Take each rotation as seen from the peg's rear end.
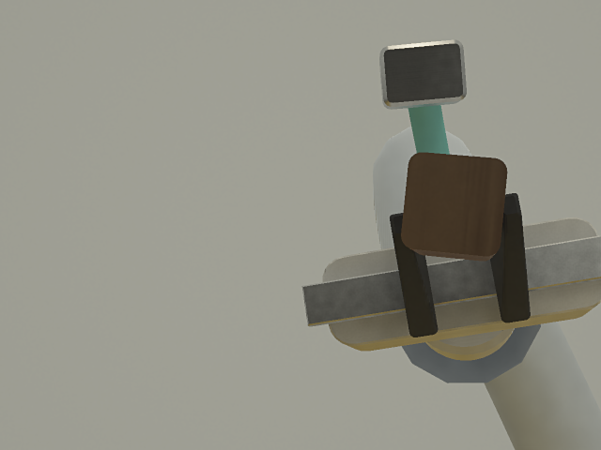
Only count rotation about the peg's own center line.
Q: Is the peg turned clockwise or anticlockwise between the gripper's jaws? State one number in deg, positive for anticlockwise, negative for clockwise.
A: 16

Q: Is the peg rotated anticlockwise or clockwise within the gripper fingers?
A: Anticlockwise
